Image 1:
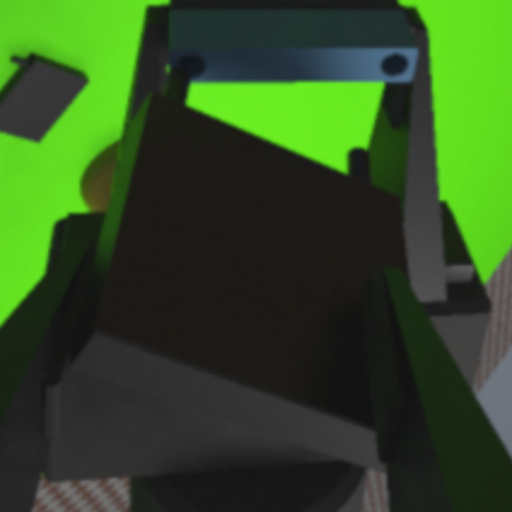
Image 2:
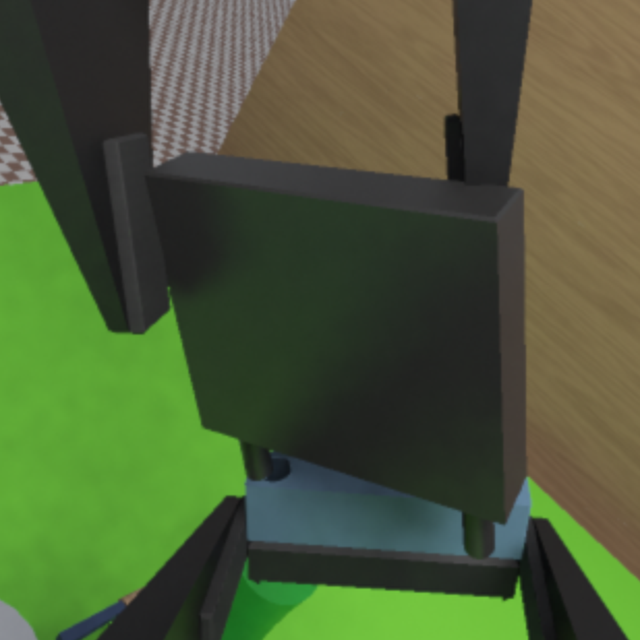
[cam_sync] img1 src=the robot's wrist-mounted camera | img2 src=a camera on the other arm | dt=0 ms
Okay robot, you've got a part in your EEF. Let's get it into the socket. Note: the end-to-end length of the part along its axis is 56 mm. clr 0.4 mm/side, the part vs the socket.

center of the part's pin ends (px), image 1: (271, 114)
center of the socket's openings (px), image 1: (294, 65)
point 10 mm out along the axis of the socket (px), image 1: (301, 102)
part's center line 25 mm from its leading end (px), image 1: (265, 221)
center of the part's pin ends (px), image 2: (361, 508)
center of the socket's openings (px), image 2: (389, 477)
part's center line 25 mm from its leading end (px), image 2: (344, 378)
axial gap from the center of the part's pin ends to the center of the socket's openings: 3 mm
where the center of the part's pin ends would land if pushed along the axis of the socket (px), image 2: (360, 521)
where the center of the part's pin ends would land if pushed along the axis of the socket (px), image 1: (269, 104)
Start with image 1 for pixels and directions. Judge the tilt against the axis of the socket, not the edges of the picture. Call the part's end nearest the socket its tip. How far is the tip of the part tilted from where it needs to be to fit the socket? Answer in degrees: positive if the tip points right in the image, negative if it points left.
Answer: +8.0°
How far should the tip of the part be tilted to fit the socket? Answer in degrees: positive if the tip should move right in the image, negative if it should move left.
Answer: -8.0°
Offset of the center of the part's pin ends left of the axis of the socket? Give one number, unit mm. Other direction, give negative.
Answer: 6
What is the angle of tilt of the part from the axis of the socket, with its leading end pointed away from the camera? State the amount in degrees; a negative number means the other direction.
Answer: 1.0
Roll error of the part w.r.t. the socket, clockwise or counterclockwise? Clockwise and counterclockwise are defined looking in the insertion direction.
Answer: clockwise
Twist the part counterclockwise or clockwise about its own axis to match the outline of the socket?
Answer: counterclockwise
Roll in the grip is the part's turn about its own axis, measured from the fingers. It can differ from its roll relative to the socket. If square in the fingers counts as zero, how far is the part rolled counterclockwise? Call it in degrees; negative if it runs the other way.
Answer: -24.4
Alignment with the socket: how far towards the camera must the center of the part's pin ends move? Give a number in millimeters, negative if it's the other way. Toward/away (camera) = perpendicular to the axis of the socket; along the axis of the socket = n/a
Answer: 9
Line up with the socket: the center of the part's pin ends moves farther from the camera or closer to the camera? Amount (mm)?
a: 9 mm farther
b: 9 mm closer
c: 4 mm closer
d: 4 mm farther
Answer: b
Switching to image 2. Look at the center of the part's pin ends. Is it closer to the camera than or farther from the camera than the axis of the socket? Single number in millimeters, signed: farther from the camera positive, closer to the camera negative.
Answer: -10
